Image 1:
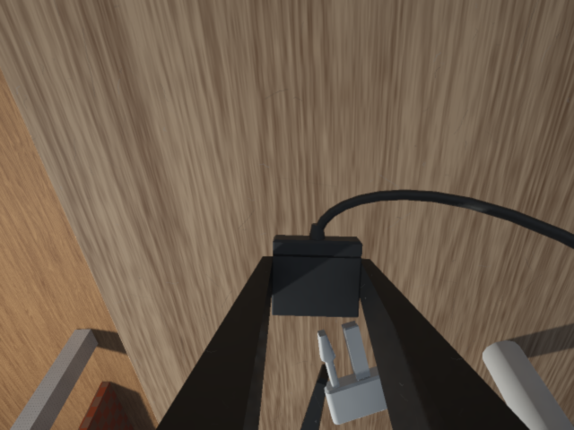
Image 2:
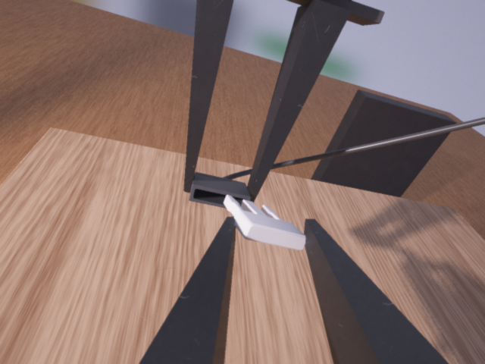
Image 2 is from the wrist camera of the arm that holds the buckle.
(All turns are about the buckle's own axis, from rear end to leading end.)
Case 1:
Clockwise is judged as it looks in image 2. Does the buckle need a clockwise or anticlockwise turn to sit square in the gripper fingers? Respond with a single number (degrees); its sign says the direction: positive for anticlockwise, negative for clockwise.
23
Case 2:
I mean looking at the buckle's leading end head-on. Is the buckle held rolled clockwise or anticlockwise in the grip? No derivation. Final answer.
Anticlockwise
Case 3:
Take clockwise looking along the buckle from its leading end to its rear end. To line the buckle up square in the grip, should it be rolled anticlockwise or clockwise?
Clockwise
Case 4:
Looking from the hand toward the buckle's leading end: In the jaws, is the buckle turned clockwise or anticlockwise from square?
Clockwise
